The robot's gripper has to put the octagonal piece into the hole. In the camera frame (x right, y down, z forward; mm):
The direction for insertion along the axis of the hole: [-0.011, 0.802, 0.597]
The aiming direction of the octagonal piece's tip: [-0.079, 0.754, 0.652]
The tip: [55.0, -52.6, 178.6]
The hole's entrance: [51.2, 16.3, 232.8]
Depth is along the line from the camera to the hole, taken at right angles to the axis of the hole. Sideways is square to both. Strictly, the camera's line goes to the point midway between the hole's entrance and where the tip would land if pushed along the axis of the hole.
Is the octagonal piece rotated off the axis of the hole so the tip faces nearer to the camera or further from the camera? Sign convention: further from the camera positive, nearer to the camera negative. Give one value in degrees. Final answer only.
3
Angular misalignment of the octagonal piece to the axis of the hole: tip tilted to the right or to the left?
left
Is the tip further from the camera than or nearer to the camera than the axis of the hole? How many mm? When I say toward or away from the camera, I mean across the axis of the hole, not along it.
1 mm nearer
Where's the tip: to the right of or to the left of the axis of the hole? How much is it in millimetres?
4 mm right
